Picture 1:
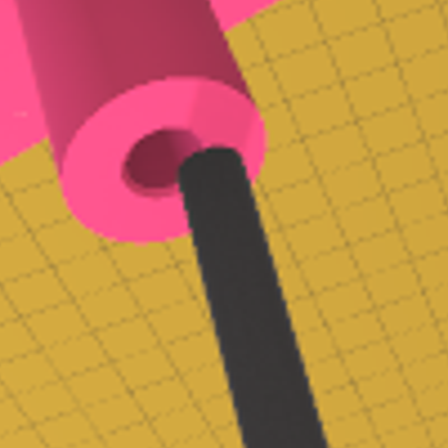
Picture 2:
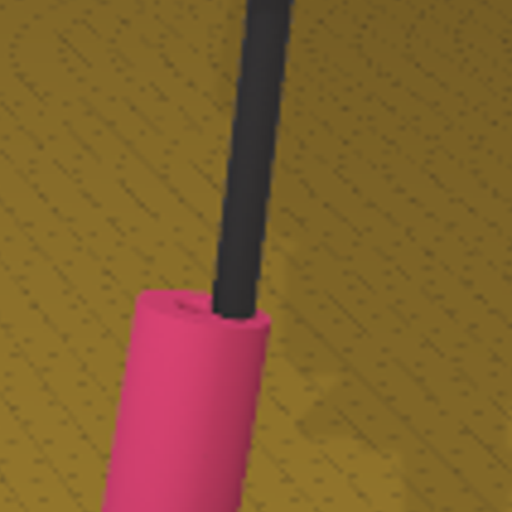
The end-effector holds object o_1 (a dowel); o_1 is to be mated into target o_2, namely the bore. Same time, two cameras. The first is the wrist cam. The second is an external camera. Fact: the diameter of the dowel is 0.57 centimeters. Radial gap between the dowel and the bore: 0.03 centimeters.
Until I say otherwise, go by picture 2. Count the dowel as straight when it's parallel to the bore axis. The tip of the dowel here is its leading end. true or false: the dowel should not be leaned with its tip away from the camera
true

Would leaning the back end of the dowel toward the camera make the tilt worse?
Yes

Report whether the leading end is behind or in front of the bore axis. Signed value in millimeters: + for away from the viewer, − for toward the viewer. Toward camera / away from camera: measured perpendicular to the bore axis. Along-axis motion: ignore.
-1

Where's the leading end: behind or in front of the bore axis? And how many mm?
in front, 1 mm

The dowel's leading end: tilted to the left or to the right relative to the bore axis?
right

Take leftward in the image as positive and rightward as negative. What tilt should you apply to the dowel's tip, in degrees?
2.5°

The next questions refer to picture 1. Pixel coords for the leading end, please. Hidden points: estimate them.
x=210, y=169

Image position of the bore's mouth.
x=166, y=162

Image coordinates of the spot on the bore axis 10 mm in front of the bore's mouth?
x=196, y=248

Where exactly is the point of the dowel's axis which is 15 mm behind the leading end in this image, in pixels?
x=252, y=324

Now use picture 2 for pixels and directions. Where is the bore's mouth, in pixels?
x=204, y=308

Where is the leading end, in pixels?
x=232, y=311

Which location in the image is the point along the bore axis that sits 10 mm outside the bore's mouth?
x=217, y=230

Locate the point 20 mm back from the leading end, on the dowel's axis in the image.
x=251, y=160

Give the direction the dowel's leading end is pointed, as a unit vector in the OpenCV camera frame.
[-0.10, 0.97, 0.21]

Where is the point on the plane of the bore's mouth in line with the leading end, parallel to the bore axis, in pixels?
x=232, y=315

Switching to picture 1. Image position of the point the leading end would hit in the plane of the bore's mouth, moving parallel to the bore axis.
x=208, y=165
